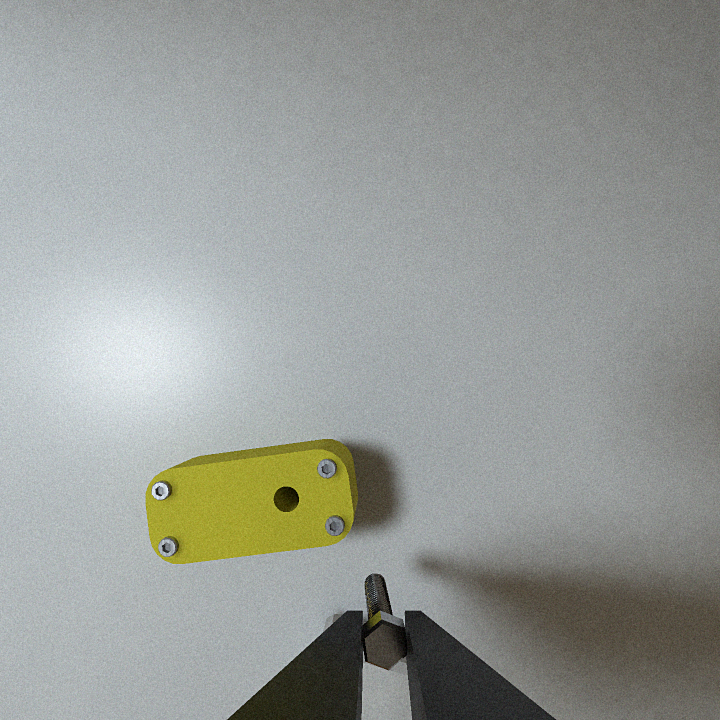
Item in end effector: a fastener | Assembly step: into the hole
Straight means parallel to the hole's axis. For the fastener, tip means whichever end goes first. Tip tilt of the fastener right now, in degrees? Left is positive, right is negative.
+6°

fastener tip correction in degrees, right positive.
6

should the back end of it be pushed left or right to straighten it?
left

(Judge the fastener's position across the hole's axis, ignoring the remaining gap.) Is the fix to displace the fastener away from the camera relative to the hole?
No

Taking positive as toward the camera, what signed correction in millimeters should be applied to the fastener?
+13.4 mm

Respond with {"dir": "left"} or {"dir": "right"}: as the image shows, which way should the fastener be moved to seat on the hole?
{"dir": "left"}

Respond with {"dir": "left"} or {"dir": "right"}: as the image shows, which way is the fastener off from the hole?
{"dir": "right"}

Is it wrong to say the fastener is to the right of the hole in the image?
No
